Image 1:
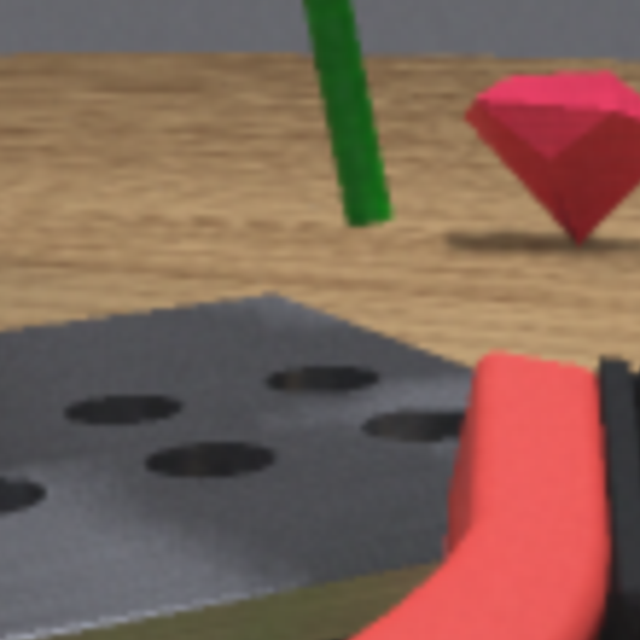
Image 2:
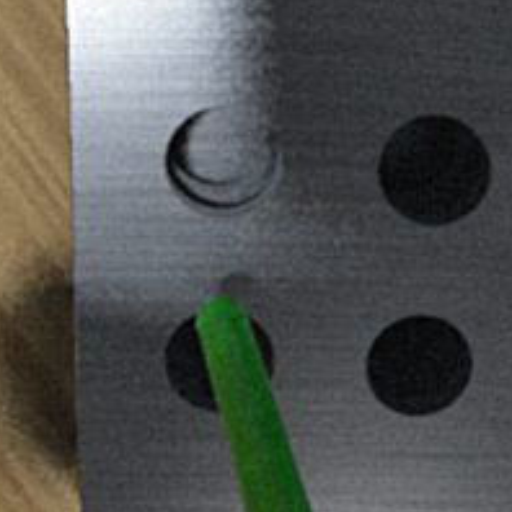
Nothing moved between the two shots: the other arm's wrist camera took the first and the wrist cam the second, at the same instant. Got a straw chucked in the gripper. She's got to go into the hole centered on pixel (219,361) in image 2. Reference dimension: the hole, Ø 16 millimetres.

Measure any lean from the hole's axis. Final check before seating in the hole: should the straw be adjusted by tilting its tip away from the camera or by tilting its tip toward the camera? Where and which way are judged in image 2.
It should be adjusted by tilting its tip 9° away from the camera.
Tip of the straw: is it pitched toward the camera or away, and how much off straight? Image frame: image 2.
Toward, 9°
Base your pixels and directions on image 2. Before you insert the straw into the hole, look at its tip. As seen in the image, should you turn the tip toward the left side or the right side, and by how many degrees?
The right side, 5 degrees
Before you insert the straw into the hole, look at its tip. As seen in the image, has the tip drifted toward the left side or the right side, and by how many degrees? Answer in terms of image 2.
The left side, 5 degrees
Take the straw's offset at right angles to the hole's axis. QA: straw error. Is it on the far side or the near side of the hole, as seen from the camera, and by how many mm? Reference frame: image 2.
Near side, 14.1 mm
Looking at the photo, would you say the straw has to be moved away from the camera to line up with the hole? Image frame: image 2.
Yes
